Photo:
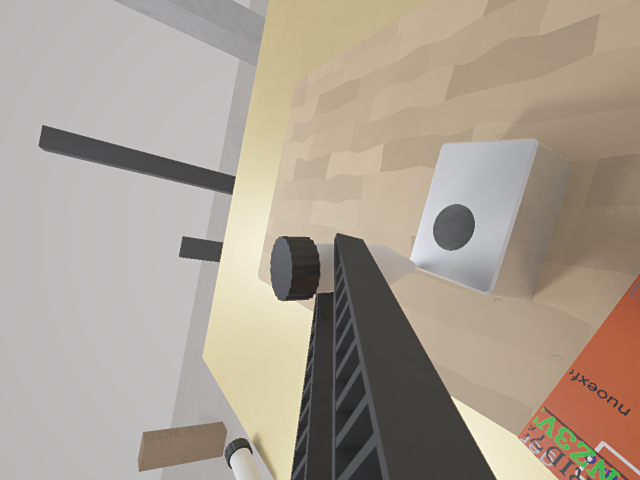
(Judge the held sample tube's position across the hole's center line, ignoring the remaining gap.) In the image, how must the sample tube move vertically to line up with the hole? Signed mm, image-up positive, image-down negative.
+25 mm

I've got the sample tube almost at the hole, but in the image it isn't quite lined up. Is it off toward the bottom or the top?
bottom

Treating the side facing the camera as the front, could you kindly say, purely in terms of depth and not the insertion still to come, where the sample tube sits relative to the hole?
Behind it

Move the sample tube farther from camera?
No

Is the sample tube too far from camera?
Yes

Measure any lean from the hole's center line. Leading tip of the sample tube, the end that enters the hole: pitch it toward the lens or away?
Away

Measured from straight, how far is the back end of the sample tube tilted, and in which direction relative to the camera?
5°, away from the camera

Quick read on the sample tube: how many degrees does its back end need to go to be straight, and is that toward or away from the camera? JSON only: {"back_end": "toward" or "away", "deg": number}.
{"back_end": "toward", "deg": 5}

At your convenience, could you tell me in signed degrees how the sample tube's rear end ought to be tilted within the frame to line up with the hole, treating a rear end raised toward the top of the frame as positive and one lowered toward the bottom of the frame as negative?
+9°

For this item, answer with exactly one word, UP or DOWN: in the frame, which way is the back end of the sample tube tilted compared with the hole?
DOWN
